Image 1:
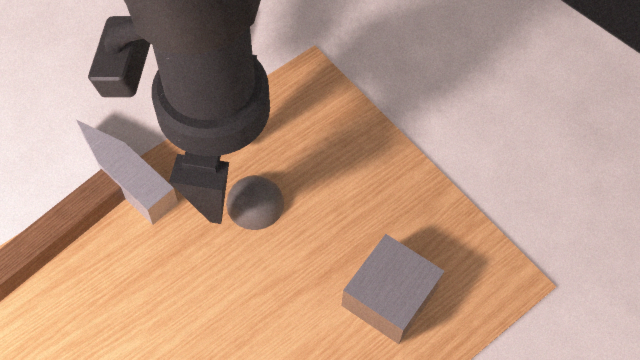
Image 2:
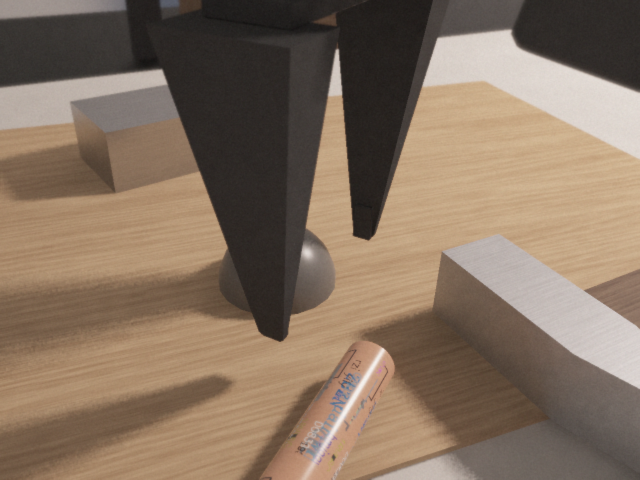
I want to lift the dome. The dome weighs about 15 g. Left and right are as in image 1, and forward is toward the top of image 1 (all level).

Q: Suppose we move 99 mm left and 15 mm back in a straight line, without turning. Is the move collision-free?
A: No
